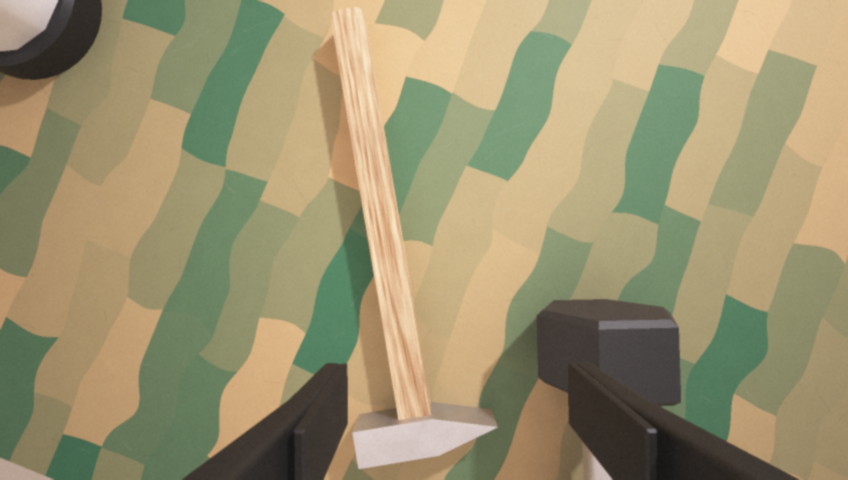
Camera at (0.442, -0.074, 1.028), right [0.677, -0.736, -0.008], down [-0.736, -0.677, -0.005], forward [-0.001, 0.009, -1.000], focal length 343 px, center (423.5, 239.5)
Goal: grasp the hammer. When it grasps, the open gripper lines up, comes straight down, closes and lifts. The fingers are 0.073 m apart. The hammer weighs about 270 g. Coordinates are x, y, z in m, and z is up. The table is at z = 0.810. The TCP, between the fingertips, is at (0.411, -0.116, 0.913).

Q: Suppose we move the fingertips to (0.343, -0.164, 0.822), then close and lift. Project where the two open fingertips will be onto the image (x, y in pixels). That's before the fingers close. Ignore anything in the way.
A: (364, 465) and (486, 465)

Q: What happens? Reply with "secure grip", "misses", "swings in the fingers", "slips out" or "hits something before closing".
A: hits something before closing

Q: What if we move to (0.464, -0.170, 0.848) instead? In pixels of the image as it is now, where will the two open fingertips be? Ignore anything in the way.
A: (520, 334) and (660, 333)

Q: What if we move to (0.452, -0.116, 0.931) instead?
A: (431, 314) and (691, 313)

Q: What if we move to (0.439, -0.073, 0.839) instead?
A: (354, 244) and (487, 243)

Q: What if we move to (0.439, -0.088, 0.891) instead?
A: (356, 271) and (539, 270)
